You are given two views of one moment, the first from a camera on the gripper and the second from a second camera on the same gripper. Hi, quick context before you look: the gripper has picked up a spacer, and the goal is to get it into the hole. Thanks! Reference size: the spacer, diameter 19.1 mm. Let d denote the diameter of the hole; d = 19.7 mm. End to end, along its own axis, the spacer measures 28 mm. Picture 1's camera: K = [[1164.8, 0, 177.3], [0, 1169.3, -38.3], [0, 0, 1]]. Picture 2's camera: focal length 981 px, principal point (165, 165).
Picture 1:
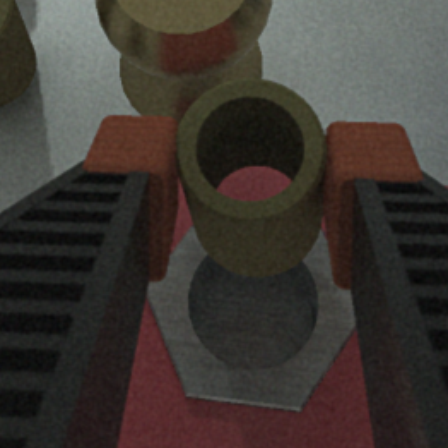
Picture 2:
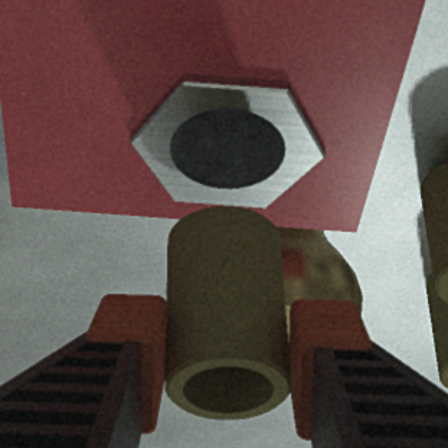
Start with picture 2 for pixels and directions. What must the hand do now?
Swing the spacer's tail end 2.5° left, pivoting on its leading end. Move the spacer 10.6 mm to the near side. Then guide it straight in.

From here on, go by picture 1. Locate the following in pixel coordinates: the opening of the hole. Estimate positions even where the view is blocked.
(253, 301)

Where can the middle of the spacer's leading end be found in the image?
(257, 211)

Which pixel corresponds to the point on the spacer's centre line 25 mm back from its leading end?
(250, 156)

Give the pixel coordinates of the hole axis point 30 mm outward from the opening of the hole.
(254, 252)

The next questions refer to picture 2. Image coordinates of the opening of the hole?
(227, 150)

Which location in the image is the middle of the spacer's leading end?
(223, 242)

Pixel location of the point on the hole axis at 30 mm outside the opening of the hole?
(224, 295)

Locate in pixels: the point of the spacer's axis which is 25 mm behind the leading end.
(227, 371)

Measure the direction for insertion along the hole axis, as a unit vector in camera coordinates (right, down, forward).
[0.06, -0.73, 0.68]

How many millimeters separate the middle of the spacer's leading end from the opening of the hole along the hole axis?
11.5 mm

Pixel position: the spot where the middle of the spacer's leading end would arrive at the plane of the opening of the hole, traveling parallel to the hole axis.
(224, 191)

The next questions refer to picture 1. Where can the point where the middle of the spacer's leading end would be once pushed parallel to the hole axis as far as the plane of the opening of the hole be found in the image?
(256, 231)
